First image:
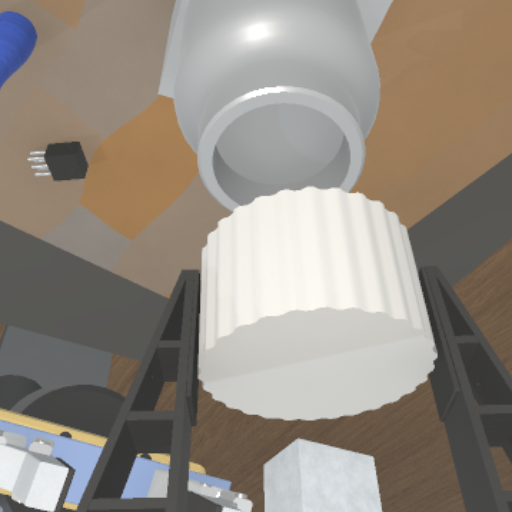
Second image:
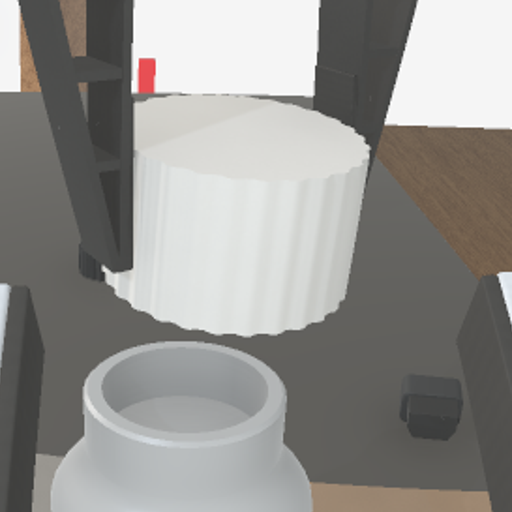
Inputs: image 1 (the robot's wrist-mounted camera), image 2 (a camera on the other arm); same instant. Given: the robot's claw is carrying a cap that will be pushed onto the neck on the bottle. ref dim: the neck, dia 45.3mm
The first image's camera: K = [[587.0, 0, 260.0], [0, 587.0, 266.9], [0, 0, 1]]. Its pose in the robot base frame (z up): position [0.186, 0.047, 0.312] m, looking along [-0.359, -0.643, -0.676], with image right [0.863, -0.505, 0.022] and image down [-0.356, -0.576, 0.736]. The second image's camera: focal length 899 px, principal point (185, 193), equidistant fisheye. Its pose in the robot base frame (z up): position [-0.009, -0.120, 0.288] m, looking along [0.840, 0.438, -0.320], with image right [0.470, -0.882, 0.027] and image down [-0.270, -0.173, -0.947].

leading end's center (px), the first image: (305, 260)
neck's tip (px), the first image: (281, 163)
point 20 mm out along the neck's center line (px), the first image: (285, 214)
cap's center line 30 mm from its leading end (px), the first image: (316, 371)
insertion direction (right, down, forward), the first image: [-0.02, -0.74, 0.68]
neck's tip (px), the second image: (185, 386)
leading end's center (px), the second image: (224, 271)
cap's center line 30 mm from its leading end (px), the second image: (240, 133)
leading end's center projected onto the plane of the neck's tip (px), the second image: (218, 395)
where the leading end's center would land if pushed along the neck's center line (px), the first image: (297, 182)
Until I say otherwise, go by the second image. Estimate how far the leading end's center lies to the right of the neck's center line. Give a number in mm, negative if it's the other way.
7.5
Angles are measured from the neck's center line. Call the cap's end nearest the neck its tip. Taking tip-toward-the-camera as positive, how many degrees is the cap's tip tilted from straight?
-4 degrees
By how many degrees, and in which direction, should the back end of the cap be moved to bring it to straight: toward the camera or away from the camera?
4°, away from the camera
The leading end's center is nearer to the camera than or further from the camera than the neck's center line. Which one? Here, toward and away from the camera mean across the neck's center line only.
nearer
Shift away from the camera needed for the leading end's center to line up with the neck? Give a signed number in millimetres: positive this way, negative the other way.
2.9
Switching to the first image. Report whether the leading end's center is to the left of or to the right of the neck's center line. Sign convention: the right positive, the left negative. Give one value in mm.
3.9
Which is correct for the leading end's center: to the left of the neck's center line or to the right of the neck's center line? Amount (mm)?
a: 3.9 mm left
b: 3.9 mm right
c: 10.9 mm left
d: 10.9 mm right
b
